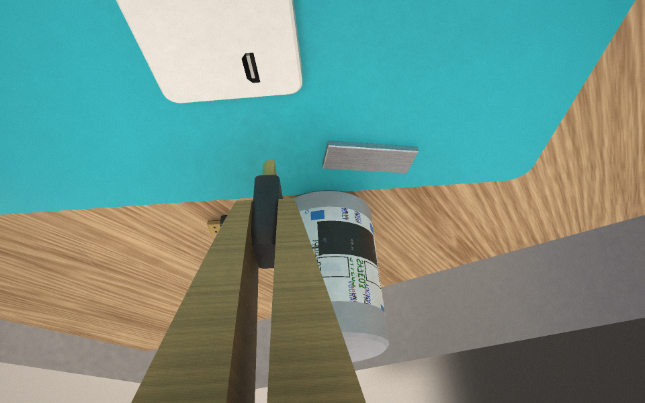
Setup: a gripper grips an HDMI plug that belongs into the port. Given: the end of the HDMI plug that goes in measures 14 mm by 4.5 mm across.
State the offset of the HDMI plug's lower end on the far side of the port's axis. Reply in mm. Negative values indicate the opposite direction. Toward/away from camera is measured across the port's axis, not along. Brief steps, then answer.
Leading end at [270, 172], port at [250, 68]
Gap along the axis ≈ 43.4 mm
Pushed straight in, it lands at [272, 93]
Its miss has a component of 23.1 px to the far side
Scale that way ≈ 1.88 px/mm
Offset = 23.1 / 1.88 = 12.3 mm
Final answer: 12.3
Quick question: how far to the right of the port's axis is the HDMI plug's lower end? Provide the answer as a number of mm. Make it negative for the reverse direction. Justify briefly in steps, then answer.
Leading end at [270, 172], port at [250, 68]
Gap along the axis ≈ 43.4 mm
Pushed straight in, it lands at [272, 93]
Its miss has a component of 22.9 px right
Scale that way ≈ 2.4 px/mm
Offset = 22.9 / 2.4 = 9.5 mm
Final answer: 9.5
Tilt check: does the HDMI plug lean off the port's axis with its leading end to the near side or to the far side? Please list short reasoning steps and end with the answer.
Leading end at [270, 172]
30 mm back along its center line: [267, 240]
If it were straight, that would be at [268, 242]
The difference has a component of 2.3 px to the near side
At about 1.43 px/mm, that's 2.3 / 1.43 = 1.6 mm
Its back end leans asin(1.6 / 30) = 3° that way, so its leading end points to the far side
Final answer: far side
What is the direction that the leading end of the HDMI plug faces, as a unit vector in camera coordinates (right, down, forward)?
[-0.04, -0.80, 0.60]
